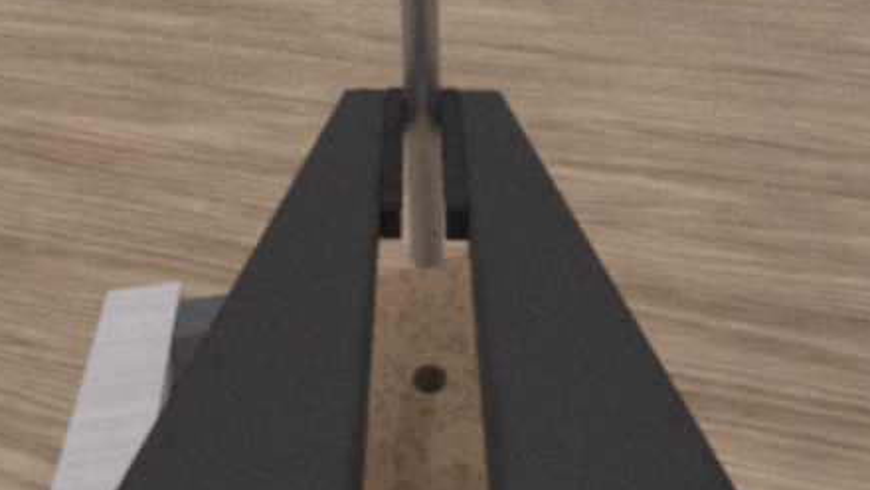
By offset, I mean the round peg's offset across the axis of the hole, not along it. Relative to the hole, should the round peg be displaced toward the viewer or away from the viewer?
Toward the viewer
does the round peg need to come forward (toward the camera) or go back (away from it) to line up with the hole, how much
forward, 7 mm
